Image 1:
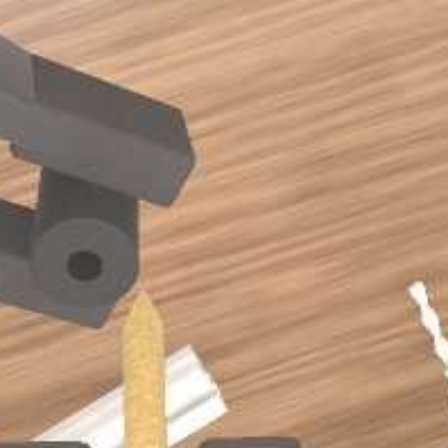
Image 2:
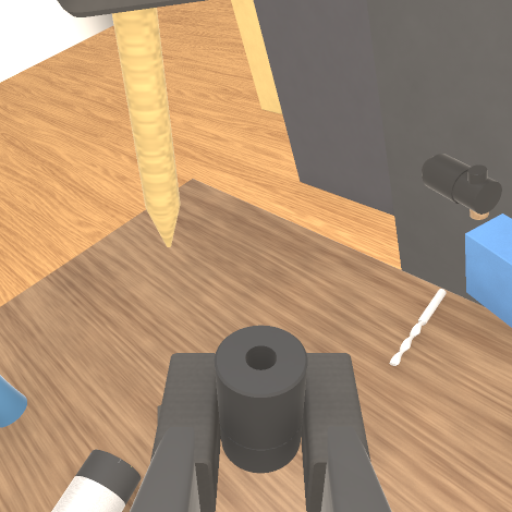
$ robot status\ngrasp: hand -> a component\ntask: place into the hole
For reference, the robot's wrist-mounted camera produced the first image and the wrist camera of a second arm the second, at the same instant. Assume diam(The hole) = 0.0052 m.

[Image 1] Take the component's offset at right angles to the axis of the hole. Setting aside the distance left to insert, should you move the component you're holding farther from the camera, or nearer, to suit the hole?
Farther
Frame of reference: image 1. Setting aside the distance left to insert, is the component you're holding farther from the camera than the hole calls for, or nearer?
Nearer
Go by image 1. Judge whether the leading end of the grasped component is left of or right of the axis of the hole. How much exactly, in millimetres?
7.5 mm right
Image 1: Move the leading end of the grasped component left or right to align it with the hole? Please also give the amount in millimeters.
7.5 mm left
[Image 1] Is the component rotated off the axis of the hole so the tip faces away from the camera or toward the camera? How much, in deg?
0°
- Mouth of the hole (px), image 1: (84, 266)
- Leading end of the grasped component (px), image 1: (142, 292)
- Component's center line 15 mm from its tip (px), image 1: (144, 372)
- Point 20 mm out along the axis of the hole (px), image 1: (80, 355)
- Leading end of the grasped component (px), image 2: (168, 245)
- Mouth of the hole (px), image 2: (261, 357)
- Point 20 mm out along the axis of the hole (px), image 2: (261, 264)
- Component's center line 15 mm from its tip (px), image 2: (154, 148)
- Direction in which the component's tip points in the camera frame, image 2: [-0.01, 0.73, 0.69]
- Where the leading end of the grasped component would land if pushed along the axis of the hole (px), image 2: (183, 345)
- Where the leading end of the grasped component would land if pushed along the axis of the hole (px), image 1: (141, 201)
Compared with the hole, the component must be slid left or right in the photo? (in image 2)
Right
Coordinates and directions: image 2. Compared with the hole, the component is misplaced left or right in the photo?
Left
